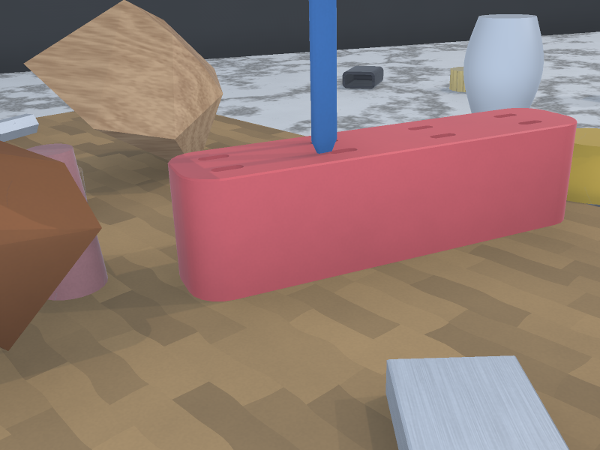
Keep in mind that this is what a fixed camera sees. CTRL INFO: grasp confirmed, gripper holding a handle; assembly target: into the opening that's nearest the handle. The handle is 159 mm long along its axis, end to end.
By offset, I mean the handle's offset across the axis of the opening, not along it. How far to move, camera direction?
3.4 mm away from the camera.
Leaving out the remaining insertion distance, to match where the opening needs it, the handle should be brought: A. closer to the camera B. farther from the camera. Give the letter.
B
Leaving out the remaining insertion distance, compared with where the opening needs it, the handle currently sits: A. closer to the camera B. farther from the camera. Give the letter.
A
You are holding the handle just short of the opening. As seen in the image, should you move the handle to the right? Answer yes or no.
Yes
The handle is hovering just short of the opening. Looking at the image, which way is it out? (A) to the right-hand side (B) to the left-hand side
B
